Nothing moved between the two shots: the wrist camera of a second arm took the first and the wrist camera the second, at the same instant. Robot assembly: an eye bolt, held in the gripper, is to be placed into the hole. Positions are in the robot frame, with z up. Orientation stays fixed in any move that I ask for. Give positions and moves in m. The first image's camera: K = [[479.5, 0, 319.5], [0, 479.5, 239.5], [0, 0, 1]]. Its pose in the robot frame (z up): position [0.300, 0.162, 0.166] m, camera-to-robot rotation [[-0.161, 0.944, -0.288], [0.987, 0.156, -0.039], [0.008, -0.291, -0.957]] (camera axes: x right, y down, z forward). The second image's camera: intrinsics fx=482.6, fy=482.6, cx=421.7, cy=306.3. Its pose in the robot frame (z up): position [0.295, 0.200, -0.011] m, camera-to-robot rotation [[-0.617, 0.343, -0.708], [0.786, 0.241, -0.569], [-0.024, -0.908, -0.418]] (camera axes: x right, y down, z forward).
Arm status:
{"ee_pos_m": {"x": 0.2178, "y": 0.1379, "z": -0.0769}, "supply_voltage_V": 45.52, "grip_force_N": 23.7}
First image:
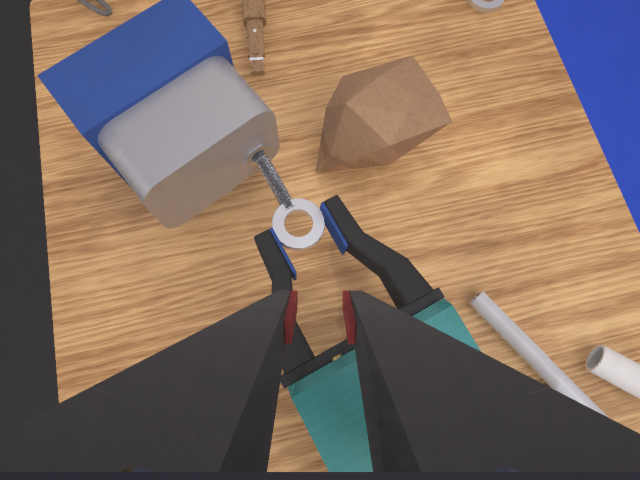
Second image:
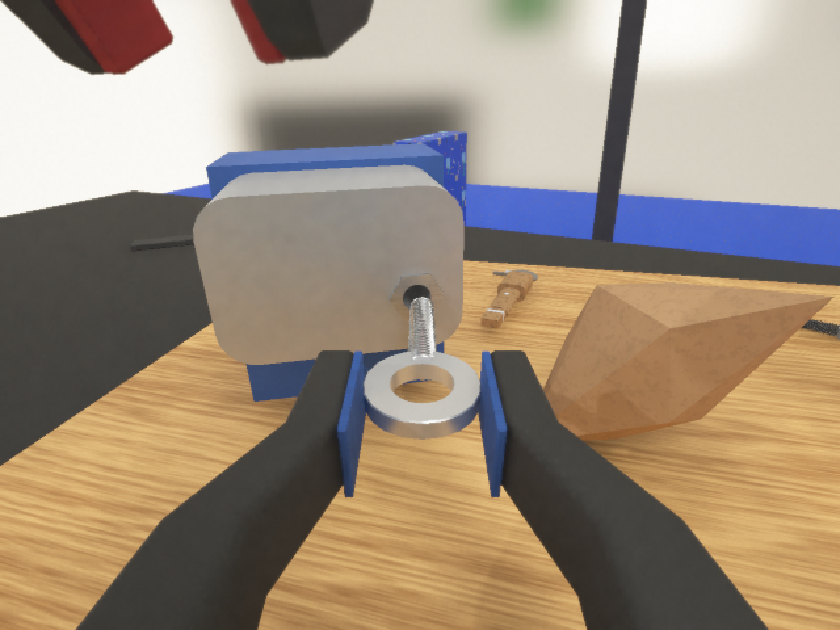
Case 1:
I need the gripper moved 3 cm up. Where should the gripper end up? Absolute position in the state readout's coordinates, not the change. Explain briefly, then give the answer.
Now at {"x": 0.2178, "y": 0.1379, "z": -0.0769}
Move by {"x": 0.0000, "y": 0.0000, "z": 0.0300}
x: 0.2178 + 0.0000 = 0.2178
y: 0.1379 + 0.0000 = 0.1379
z: -0.0769 + 0.0300 = -0.0469
Answer: {"x": 0.2178, "y": 0.1379, "z": -0.0469}
